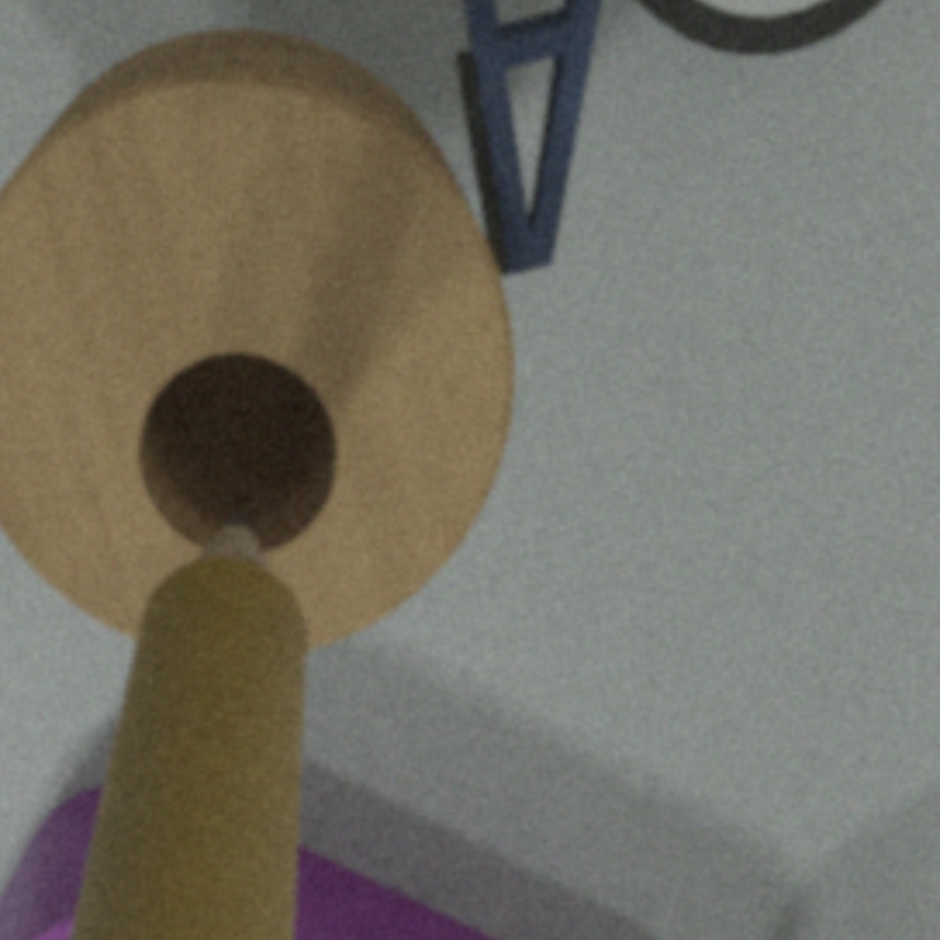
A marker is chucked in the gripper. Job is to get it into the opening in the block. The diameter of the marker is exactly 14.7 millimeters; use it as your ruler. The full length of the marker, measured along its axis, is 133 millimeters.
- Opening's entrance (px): [238, 457]
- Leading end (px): [238, 521]
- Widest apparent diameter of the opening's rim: 204 px
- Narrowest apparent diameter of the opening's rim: 197 px
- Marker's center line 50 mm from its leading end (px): [209, 745]
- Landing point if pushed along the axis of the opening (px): [239, 516]
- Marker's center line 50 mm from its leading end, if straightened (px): [224, 709]

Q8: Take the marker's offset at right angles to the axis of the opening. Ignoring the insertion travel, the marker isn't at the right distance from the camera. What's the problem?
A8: It's too far from the camera.

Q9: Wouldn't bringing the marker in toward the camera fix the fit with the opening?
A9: Yes

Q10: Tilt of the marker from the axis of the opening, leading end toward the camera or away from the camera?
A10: Toward

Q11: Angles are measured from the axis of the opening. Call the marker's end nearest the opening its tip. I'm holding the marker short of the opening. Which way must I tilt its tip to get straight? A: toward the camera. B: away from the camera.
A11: B

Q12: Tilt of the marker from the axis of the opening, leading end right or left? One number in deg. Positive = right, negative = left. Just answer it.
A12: 1.1

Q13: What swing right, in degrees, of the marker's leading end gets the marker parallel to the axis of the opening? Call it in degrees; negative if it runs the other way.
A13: -1.1
